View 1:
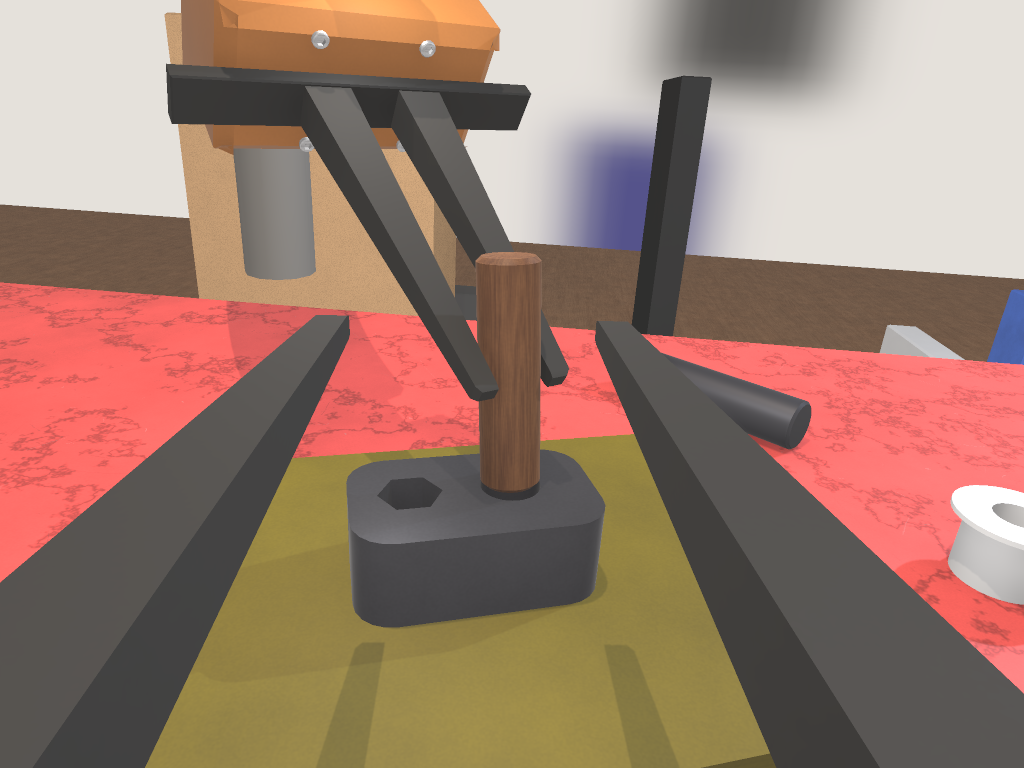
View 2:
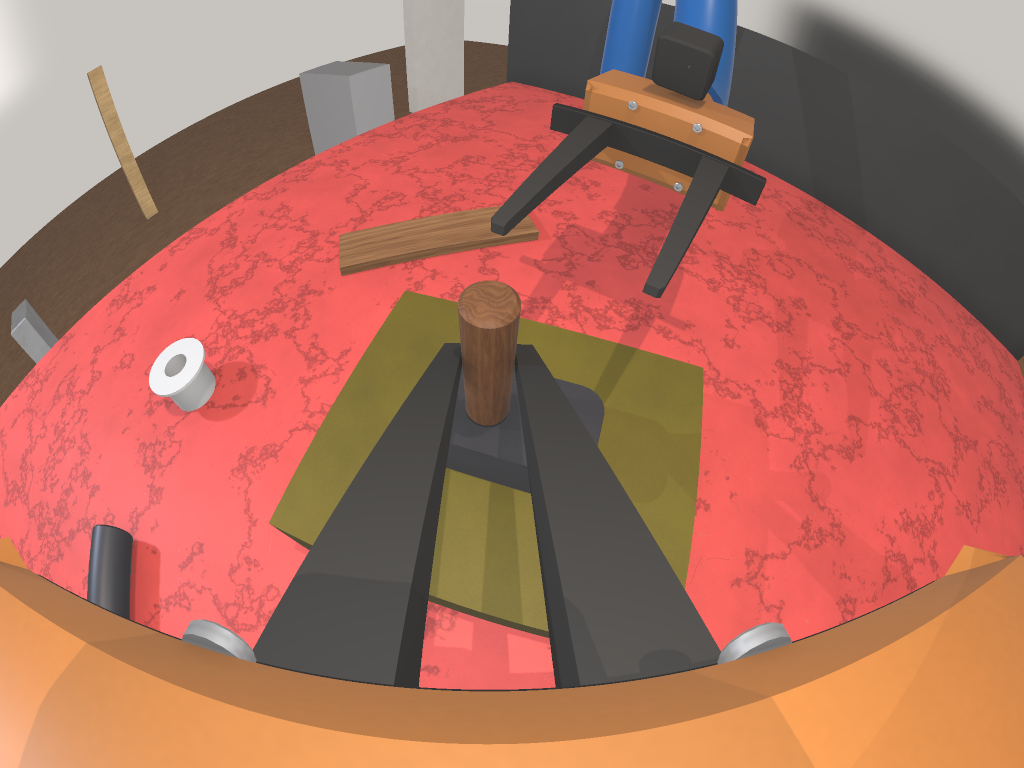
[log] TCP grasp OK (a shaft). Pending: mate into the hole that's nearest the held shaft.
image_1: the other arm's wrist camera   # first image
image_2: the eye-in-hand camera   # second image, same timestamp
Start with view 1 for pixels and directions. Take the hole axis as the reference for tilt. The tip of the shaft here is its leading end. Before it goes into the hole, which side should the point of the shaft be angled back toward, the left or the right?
It should be angled back toward the left.
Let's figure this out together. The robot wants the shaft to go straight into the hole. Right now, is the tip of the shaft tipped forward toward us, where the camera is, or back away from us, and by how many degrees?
Forward toward us, 5 degrees.
